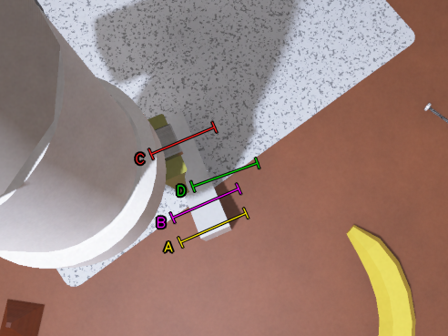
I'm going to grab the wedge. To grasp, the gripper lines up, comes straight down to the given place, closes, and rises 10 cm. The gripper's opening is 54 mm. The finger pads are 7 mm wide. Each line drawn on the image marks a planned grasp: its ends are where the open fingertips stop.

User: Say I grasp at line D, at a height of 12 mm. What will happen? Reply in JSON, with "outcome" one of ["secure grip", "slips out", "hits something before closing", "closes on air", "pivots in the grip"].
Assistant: {"outcome": "hits something before closing"}
